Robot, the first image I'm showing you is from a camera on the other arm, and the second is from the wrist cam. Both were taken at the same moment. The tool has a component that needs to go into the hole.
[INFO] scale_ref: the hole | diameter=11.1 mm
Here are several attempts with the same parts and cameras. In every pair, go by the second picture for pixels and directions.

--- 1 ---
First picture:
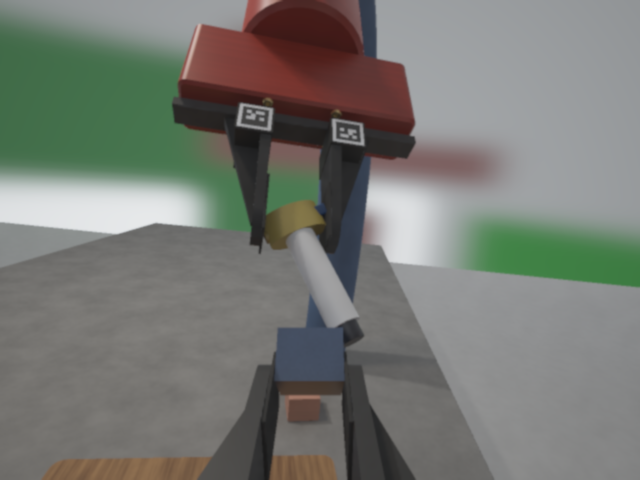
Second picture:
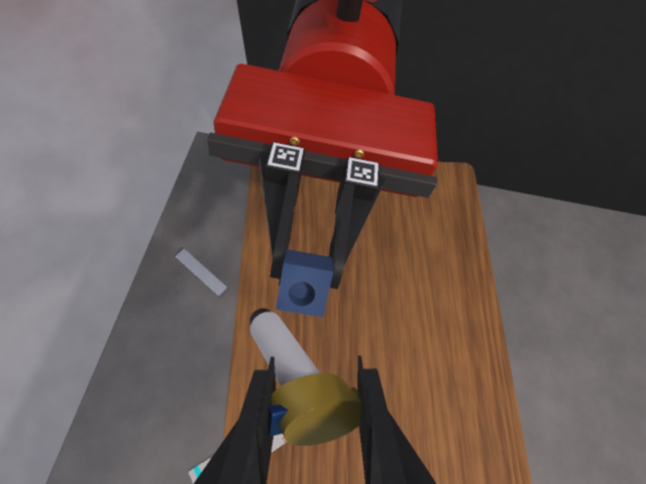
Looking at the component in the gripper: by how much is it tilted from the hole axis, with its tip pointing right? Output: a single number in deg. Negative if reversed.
-25.3
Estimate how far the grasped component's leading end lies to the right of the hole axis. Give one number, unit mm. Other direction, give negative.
-14.4
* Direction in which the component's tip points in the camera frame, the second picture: [-0.44, -0.30, 0.85]

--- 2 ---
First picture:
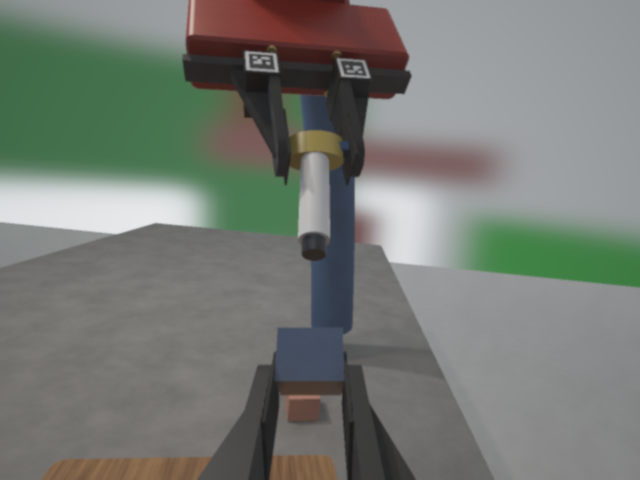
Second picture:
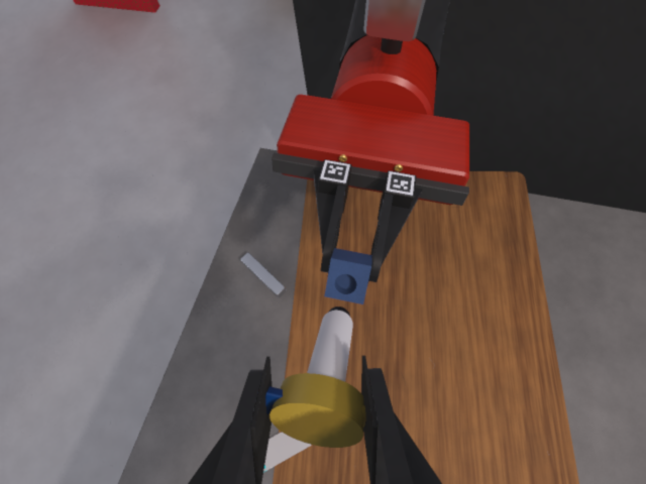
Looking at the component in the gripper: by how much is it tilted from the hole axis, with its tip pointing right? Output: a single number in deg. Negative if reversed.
0.1
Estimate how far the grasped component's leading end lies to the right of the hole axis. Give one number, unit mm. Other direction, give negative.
0.0
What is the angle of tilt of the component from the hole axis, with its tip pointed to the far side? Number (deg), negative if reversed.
0.0
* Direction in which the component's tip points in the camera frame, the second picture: [0.14, -0.30, 0.94]

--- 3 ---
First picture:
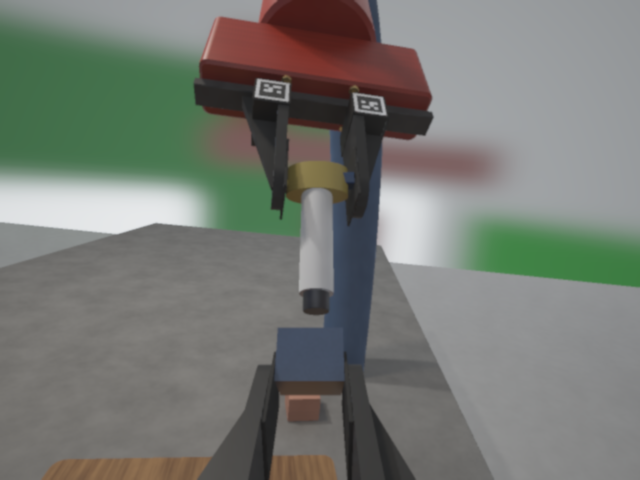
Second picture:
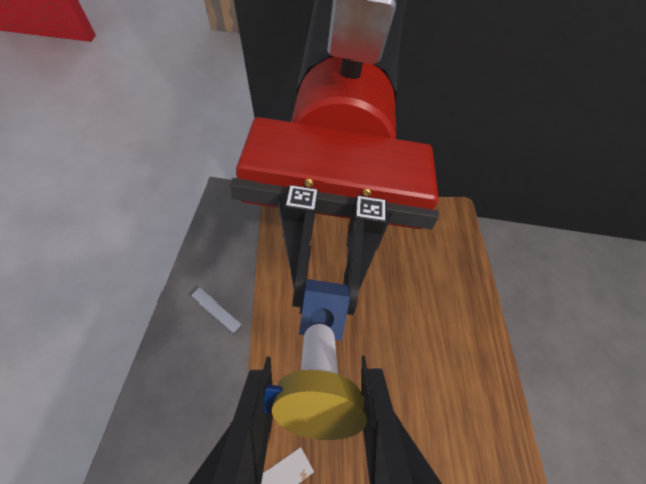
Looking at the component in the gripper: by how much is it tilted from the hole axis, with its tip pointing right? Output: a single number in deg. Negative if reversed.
-0.6
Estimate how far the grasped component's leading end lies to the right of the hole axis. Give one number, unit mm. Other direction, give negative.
-1.2
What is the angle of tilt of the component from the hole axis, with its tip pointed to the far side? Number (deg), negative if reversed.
5.8
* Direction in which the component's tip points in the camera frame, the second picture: [-0.01, -0.13, 0.99]

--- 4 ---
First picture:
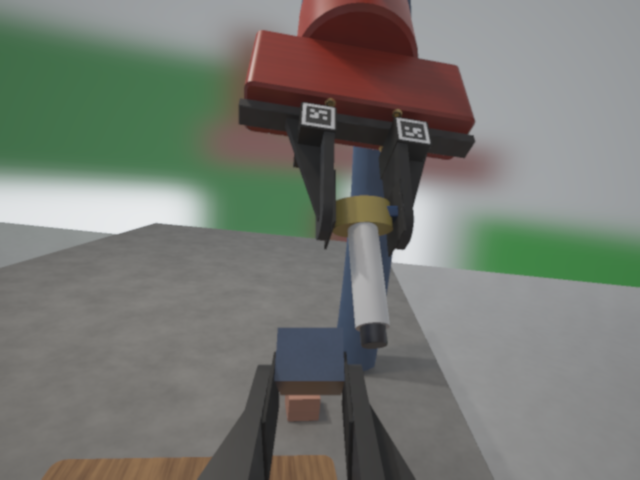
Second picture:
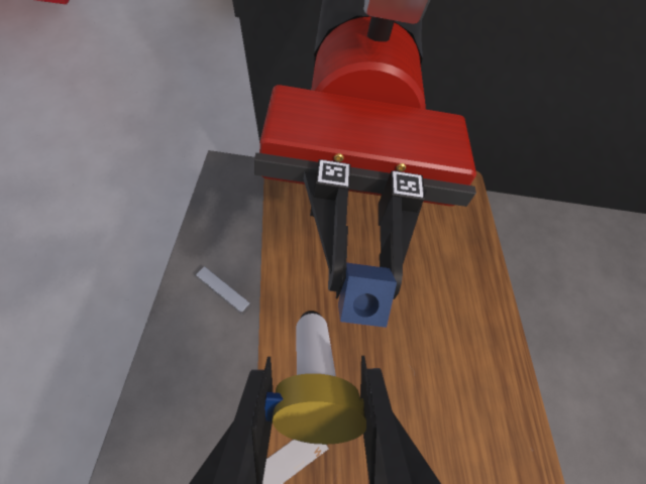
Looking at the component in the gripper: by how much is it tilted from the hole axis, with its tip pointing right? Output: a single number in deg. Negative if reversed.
-2.7
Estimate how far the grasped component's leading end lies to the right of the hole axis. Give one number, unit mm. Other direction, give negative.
-23.9
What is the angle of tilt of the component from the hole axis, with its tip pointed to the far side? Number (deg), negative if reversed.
2.0
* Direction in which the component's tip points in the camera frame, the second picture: [-0.07, -0.26, 0.96]
